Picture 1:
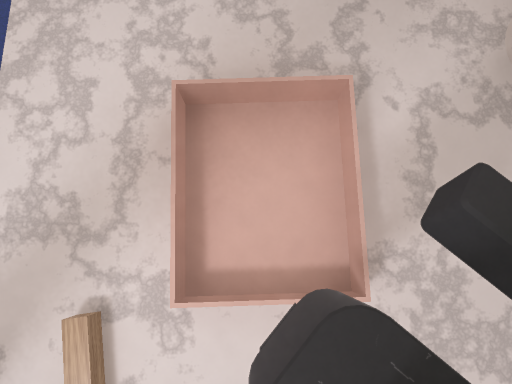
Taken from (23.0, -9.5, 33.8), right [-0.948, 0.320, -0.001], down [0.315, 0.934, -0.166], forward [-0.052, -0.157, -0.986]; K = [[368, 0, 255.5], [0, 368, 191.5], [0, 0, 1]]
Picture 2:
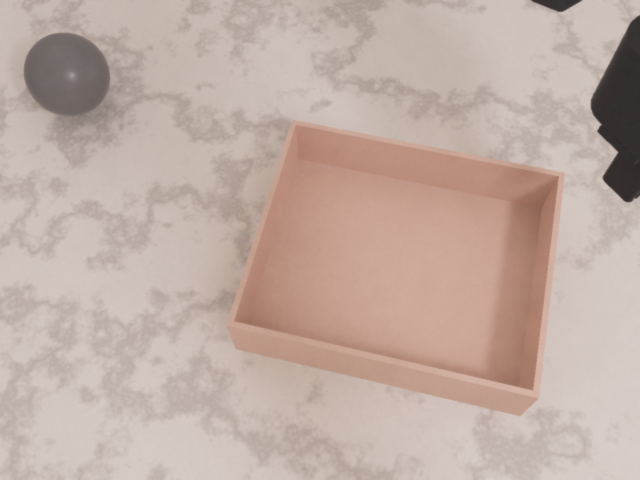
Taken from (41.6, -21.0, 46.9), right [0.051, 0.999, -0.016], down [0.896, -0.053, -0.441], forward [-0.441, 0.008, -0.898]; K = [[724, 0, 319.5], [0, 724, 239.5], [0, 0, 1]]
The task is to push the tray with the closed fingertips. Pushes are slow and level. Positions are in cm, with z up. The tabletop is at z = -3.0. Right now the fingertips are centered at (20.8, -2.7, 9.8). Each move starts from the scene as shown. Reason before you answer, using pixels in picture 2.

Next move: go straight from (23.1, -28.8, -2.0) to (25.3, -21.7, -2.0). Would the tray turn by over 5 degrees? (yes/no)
Center of mass: (399, 265)
Path: (209, 315) to (310, 338)
Looking along the push, its line passes 6.7 cm right of the center of mass.
Pushing on the right turns it counterclockwise.
Answer: yes

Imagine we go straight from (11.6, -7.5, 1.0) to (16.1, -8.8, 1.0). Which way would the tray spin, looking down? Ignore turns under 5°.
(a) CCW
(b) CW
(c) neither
Center of mass: (399, 265)
Path: (489, 142) to (480, 195)
Looking along the push, its line passes 4.6 cm left of the center of mass.
Pushing on the left turns it clockwise.
Answer: b

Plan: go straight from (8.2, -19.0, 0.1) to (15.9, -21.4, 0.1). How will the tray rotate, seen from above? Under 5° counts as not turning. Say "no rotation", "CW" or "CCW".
Center of mass: (399, 265)
Path: (333, 120) to (307, 208)
Looking along the push, its line passes 7.5 cm right of the center of mass.
Pushing on the right turns it counterclockwise.
Answer: CCW
